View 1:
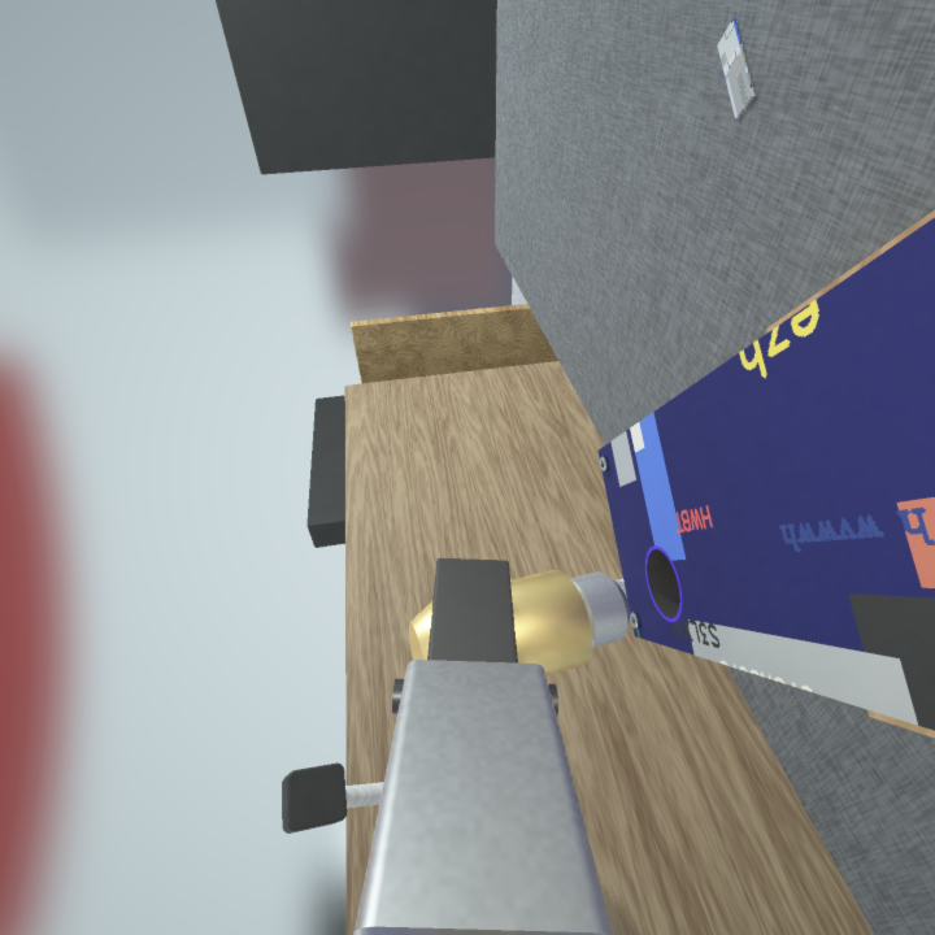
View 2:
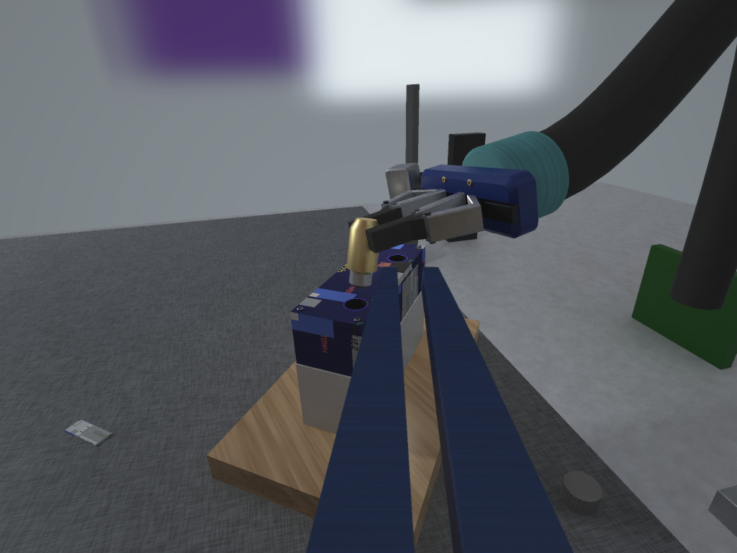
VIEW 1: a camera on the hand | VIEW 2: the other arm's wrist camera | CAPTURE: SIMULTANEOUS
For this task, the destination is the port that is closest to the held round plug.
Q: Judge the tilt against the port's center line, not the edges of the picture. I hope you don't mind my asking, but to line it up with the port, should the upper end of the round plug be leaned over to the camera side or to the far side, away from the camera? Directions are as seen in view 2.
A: Camera side
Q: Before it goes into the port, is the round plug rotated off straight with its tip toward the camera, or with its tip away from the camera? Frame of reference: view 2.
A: It's rotated with its tip toward the camera.
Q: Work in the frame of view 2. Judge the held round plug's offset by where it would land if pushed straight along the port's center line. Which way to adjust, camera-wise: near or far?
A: Near.
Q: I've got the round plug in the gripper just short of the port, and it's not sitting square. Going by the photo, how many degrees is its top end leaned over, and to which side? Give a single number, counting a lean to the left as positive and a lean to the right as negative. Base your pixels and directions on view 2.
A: -8°
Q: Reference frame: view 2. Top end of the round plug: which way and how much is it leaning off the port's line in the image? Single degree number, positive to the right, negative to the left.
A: 8°
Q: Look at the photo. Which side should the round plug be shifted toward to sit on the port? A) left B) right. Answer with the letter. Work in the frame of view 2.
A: A
